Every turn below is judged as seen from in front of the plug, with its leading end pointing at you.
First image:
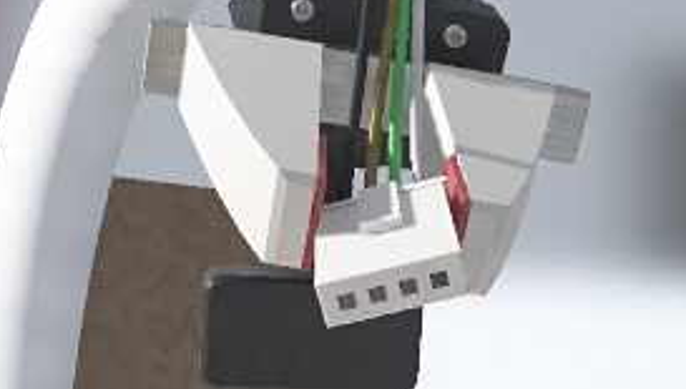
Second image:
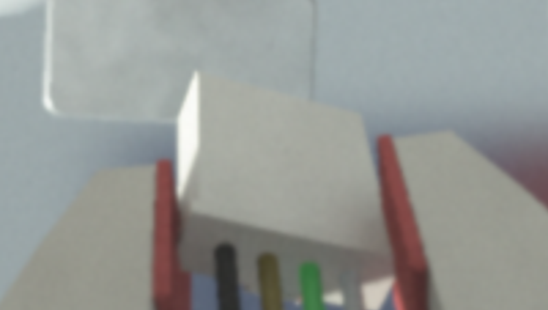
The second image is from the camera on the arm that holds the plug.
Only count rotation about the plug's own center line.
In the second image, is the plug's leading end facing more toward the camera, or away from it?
away
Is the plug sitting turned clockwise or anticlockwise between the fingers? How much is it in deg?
anticlockwise, 25°
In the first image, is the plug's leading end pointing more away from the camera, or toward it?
toward
